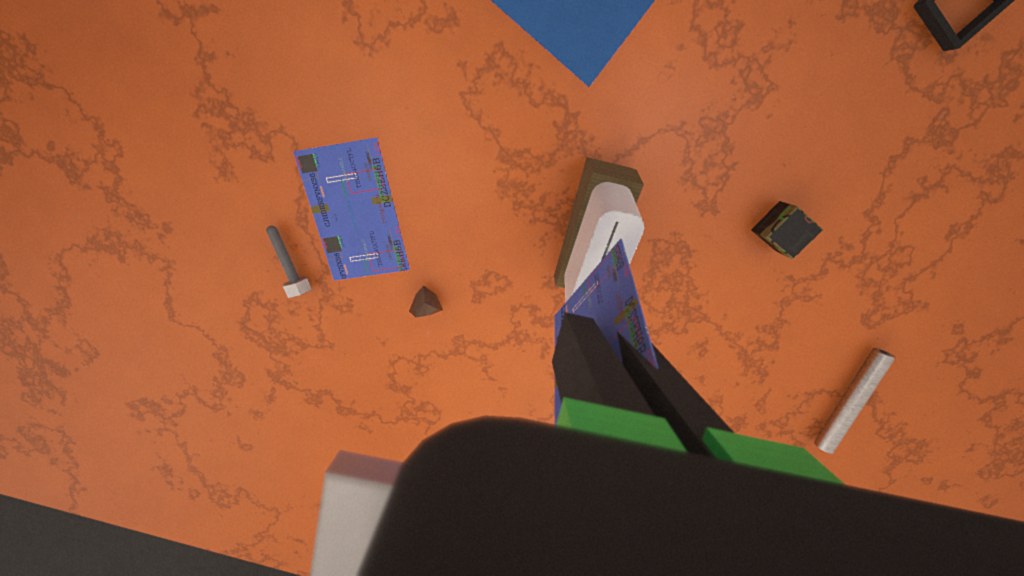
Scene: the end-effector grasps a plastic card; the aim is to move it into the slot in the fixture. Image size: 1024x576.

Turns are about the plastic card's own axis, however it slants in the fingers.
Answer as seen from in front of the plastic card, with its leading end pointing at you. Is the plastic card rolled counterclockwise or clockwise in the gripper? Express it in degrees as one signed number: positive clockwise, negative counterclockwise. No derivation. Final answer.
-18.9
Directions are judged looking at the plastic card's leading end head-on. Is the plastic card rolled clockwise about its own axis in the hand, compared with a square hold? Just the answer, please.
no
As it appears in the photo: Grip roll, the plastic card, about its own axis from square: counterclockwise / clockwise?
clockwise
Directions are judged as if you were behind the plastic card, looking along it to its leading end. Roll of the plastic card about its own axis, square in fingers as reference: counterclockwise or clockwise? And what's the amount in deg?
clockwise, 18.9°
